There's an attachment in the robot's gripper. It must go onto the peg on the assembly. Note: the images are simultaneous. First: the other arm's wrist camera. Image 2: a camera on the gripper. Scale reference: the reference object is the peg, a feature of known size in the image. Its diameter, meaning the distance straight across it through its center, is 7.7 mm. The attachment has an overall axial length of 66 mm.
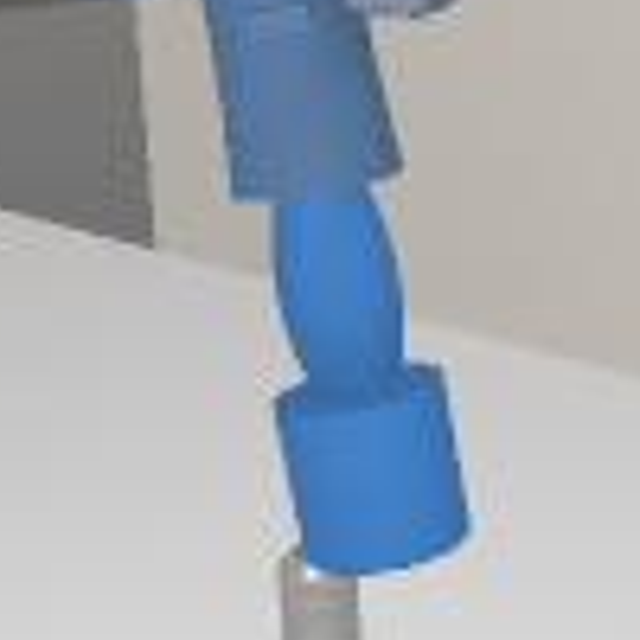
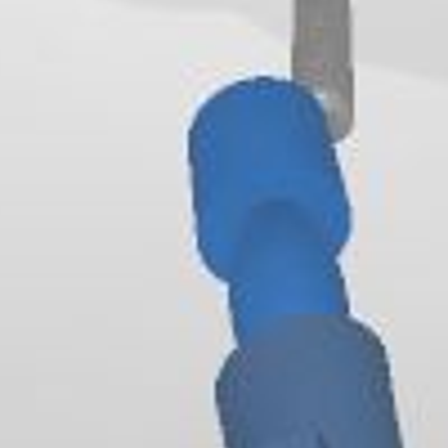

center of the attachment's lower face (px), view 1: [388, 543]
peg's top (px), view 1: [317, 549]
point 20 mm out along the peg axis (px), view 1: [306, 351]
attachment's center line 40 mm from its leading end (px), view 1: [306, 122]
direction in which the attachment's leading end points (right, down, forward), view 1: [0.16, 0.93, 0.32]
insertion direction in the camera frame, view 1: [0.01, 0.92, 0.39]
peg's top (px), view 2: [321, 126]
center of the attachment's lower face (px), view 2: [258, 134]
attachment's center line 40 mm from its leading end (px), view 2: [312, 432]
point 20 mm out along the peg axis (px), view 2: [321, 249]
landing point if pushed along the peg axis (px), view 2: [258, 127]
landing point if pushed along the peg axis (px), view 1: [388, 557]
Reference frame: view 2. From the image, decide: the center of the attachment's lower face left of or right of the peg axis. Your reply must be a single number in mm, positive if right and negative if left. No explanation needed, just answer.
-7.3
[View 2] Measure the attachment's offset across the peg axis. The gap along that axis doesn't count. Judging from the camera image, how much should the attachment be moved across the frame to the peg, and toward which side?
7.3 mm toward the right
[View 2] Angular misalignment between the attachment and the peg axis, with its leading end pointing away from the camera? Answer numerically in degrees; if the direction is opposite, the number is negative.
-1
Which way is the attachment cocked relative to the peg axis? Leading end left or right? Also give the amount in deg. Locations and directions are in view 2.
left, 9°
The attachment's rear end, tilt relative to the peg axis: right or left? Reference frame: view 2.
right
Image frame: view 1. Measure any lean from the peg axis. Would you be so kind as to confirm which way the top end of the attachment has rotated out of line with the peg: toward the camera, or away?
Away
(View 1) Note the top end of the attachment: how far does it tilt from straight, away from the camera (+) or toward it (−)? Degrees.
5°
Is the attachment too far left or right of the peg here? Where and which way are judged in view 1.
right
